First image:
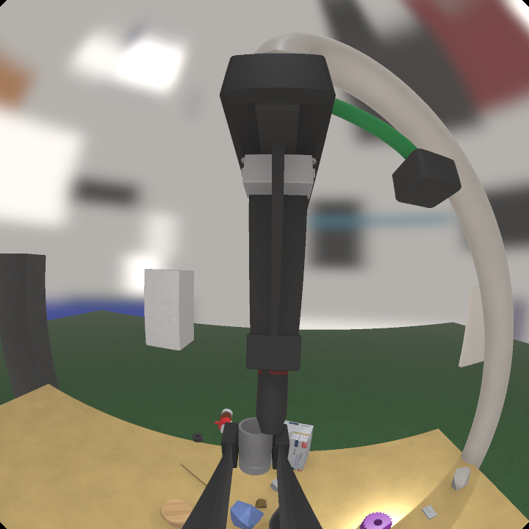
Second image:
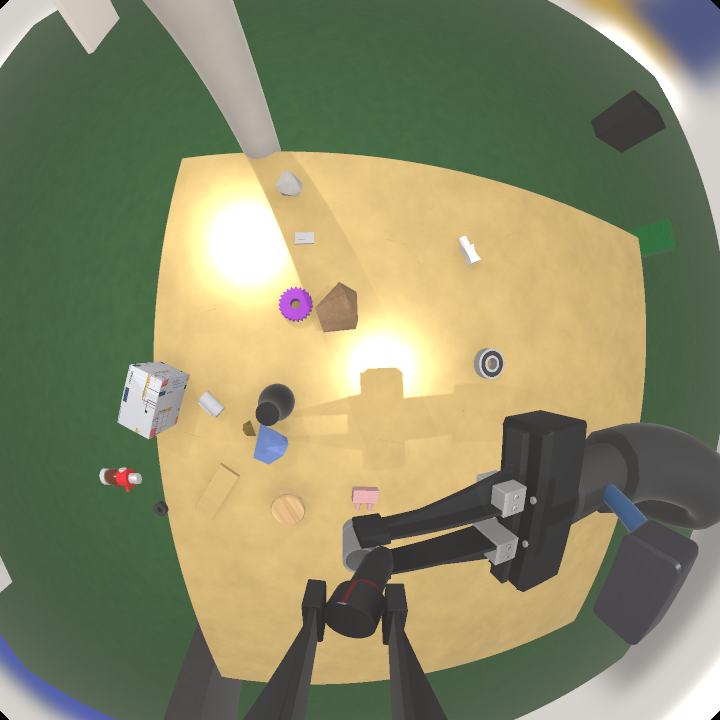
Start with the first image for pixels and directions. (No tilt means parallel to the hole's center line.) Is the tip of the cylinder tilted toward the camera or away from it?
toward

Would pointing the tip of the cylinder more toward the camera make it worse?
Yes

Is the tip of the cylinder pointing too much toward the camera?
Yes

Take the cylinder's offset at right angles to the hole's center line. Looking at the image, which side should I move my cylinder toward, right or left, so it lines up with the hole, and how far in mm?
Left, 8 mm

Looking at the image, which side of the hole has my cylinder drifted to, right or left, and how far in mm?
Right, 8 mm

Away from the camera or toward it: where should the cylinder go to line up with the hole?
Away from it
